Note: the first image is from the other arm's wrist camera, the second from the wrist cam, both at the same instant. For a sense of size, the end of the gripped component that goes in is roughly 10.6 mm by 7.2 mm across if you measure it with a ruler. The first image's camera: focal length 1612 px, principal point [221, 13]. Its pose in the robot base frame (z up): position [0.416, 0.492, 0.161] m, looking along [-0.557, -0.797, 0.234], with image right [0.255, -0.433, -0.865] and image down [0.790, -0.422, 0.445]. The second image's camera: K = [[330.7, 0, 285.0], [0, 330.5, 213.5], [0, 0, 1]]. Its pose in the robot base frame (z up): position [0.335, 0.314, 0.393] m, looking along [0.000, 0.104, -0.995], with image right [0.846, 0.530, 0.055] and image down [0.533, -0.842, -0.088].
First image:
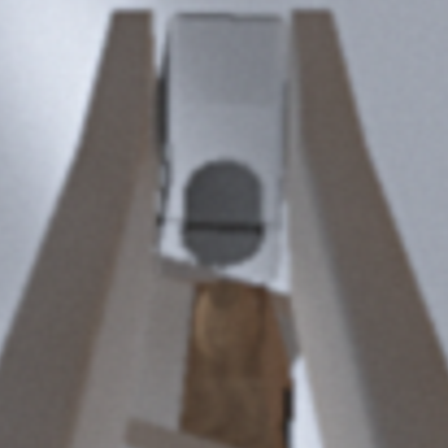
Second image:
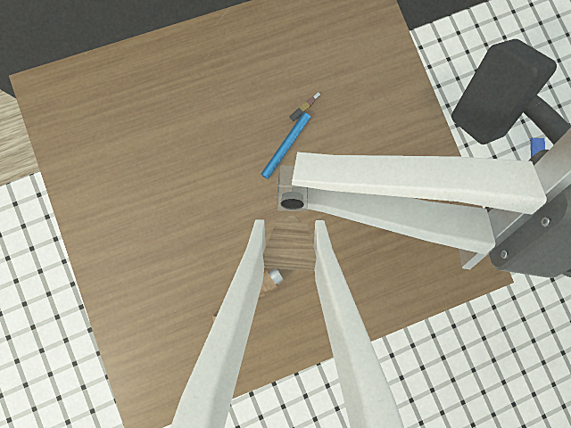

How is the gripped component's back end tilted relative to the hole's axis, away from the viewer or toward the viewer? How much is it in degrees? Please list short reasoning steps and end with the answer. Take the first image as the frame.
Tip at [225, 293]
20 mm back along its center line: [231, 418]
If it were straight, that would be at [223, 420]
The difference has a component of 2.0 px away from the viewer
At about 6.08 px/mm, that's 2.0 / 6.08 = 0.3 mm
Its back end leans asin(0.3 / 20) = 1° that way, so its tip points toward the viewer
Answer: 1 deg away

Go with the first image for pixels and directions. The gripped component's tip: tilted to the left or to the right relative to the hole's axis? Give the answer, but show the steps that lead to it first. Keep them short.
Tip at [225, 293]
20 mm back along its center line: [231, 418]
If it were straight, that would be at [223, 420]
The difference has a component of 8.1 px to the right
At about 8.32 px/mm, that's 8.1 / 8.32 = 1.0 mm
Its back end leans asin(1.0 / 20) = 3° that way, so its tip points to the left
Answer: left

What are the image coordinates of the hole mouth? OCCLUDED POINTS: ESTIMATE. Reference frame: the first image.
[222, 230]

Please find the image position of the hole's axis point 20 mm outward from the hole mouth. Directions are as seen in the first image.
[221, 364]

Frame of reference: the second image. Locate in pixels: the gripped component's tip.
[292, 217]

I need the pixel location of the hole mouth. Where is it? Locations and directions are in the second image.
[292, 204]

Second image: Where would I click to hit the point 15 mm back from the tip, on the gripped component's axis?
[290, 242]

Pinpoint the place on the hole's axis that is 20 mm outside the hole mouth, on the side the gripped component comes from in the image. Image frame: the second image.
[290, 235]

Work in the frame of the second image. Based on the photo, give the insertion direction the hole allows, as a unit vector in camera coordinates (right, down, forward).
[0.05, -0.81, 0.58]

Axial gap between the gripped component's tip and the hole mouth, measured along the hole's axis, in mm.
8.6 mm

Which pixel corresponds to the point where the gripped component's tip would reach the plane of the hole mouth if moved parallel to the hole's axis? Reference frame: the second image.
[293, 204]

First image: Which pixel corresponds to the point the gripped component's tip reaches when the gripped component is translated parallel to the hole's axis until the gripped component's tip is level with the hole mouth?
[225, 233]

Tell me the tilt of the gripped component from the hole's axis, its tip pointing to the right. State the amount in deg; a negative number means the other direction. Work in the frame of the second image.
1
